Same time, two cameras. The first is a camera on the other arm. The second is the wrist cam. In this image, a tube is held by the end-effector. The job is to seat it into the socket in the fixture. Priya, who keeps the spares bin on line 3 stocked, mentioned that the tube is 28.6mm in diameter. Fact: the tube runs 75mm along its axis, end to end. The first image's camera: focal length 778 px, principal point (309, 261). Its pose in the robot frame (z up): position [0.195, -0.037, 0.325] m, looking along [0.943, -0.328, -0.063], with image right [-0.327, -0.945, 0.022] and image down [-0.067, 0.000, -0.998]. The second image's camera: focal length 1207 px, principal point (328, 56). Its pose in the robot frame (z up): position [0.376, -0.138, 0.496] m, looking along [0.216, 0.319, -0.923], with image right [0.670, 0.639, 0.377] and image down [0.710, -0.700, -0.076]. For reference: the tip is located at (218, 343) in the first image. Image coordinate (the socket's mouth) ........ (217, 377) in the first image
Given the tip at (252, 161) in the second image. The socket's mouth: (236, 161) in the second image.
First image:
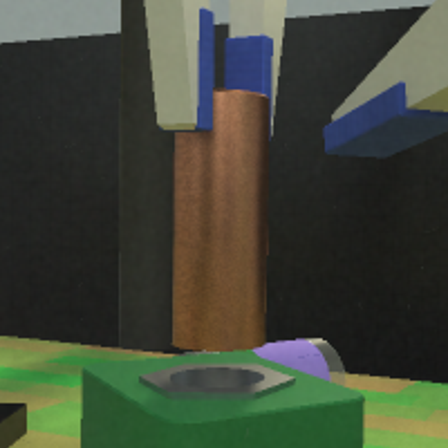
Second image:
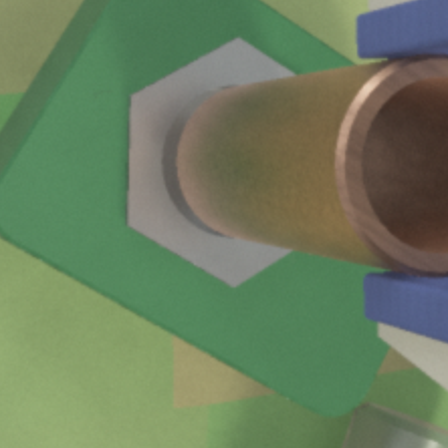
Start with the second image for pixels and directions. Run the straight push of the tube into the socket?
Yes. It's lined up and straight, so push it straight in.
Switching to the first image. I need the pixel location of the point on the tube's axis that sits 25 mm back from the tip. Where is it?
(220, 262)
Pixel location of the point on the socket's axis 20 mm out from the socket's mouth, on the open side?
(218, 312)
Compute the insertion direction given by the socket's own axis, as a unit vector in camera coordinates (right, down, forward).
[-0.02, 1.00, 0.06]
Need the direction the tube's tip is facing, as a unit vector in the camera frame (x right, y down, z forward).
[-0.02, 1.00, 0.06]
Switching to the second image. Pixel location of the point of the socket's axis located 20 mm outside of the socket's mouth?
(271, 161)
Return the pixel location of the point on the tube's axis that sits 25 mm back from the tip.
(300, 162)
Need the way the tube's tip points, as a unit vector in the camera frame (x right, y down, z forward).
[-0.38, 0.08, 0.92]
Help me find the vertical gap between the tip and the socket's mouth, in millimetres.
11
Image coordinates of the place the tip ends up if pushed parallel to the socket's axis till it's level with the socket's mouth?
(234, 161)
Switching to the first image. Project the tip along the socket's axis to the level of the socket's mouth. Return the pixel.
(218, 377)
